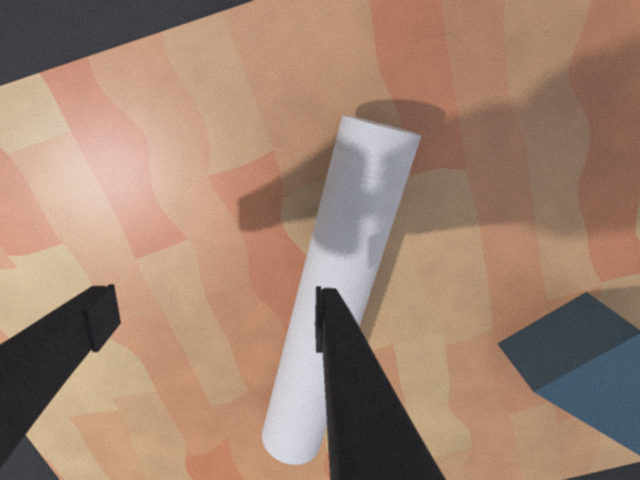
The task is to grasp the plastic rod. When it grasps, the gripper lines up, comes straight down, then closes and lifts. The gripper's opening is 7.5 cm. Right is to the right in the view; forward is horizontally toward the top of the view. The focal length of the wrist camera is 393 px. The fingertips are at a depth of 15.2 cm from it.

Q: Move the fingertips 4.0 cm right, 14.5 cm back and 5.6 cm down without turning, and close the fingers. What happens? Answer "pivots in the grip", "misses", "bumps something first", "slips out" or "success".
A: misses

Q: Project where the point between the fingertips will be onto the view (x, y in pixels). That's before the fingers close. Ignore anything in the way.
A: (318, 453)

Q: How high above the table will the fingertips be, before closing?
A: 1.7 cm
